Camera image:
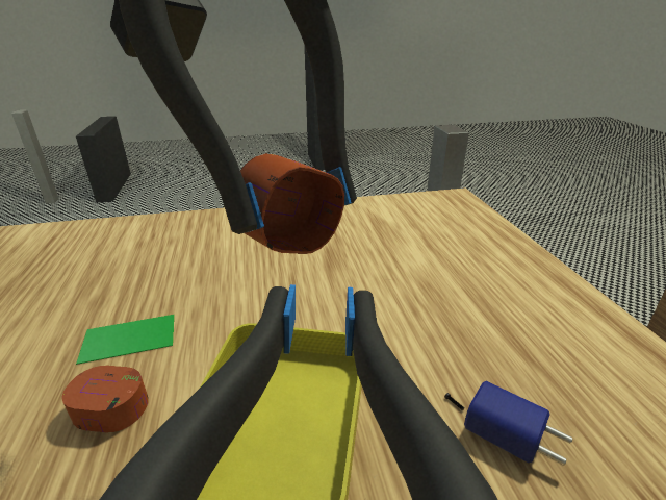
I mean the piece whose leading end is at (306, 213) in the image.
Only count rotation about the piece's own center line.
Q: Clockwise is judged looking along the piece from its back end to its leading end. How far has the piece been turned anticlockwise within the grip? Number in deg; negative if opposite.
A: 19
